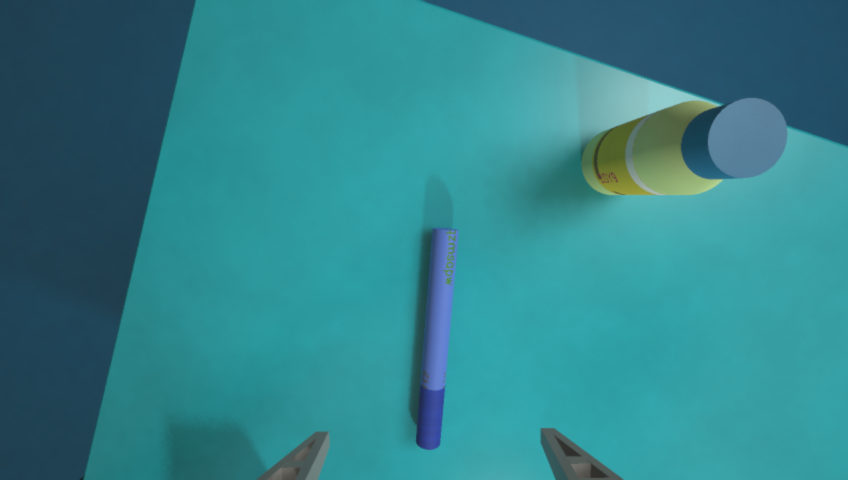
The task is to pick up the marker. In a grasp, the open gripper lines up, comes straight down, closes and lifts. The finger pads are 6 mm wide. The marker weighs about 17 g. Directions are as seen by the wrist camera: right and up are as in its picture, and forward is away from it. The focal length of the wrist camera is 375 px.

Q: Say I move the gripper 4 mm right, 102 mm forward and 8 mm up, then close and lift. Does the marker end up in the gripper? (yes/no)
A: yes

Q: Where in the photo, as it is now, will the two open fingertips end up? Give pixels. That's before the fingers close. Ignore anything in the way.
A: (375, 340) and (495, 337)

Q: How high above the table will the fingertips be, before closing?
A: 8 mm
